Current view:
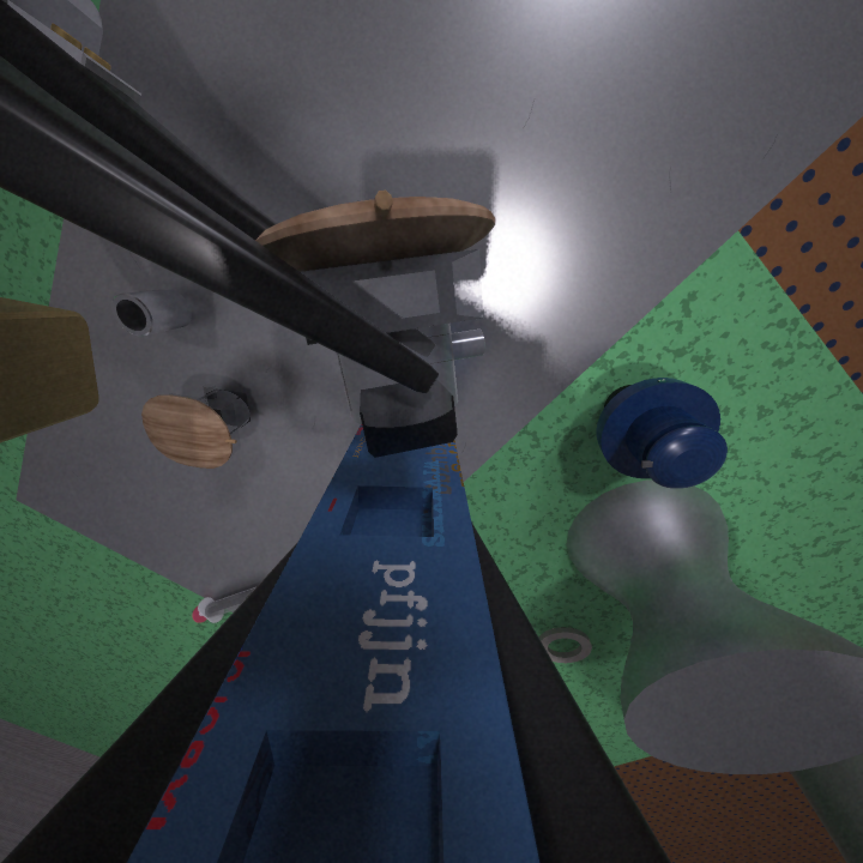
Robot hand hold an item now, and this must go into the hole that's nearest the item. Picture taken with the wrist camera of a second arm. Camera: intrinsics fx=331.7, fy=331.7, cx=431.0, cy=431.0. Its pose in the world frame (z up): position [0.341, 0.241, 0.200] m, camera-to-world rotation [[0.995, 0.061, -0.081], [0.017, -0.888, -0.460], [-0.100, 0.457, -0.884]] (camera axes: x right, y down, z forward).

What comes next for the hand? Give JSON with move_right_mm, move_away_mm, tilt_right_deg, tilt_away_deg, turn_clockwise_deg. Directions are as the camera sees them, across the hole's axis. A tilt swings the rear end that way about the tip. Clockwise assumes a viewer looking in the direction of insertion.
{"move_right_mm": -4.9, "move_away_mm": 0.3, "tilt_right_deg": 10, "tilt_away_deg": 0, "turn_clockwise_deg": 10}
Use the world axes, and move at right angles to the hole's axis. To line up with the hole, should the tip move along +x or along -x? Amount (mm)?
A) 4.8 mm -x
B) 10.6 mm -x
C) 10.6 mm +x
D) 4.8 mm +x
A
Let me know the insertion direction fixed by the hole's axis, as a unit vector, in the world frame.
[-0.01, -0.99, 0.10]
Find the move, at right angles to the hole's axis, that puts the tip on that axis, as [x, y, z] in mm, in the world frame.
[-4.8, 0.1, 0.6]
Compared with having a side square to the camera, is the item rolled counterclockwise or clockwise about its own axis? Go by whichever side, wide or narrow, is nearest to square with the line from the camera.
counterclockwise
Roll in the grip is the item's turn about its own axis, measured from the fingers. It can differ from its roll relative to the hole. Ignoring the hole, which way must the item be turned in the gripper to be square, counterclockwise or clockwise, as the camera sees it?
It must be turned clockwise in the gripper.
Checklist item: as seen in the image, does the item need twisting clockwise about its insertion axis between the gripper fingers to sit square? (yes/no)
Yes
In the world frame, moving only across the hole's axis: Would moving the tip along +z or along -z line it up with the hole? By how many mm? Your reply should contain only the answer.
+z, 0.6 mm
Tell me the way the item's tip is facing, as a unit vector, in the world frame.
[0.15, -0.99, 0.07]
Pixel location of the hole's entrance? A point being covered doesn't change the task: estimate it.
(391, 508)
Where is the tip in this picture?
(409, 435)
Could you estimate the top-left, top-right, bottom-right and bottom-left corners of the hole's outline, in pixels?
(357, 485), (432, 487), (434, 537), (339, 534)
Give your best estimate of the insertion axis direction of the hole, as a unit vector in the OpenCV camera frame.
[-0.04, 0.93, 0.37]
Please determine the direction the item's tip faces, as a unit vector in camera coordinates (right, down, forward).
[0.13, 0.92, 0.38]
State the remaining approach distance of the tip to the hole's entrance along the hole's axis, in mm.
22.9 mm
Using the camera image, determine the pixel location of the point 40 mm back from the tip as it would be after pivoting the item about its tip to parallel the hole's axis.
(411, 266)
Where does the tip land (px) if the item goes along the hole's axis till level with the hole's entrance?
(408, 508)
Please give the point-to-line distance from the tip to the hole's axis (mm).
4.9 mm
